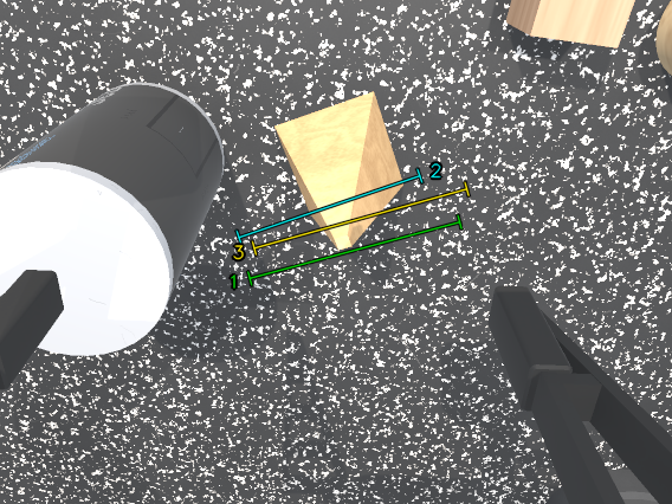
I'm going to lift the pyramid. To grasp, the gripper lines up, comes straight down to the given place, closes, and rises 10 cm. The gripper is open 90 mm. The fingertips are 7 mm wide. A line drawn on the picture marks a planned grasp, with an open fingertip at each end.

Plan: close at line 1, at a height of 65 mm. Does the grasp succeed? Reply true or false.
false
